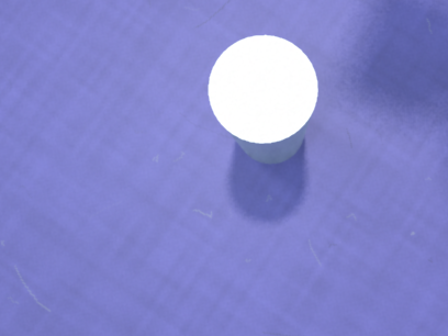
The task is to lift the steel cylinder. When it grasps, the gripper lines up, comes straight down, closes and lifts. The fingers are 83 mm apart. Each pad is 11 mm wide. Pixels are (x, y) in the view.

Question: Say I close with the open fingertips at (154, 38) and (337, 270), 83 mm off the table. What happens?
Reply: A finger catches its edge, and pushes it aside.
